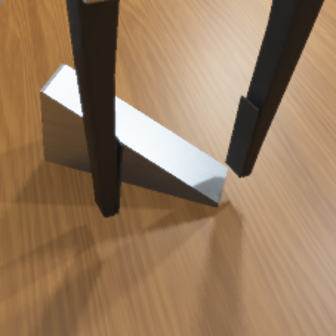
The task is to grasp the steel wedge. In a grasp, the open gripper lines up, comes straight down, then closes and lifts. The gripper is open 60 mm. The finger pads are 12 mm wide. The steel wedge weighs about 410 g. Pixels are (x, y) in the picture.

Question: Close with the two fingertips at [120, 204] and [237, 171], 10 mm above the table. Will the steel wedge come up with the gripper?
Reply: No
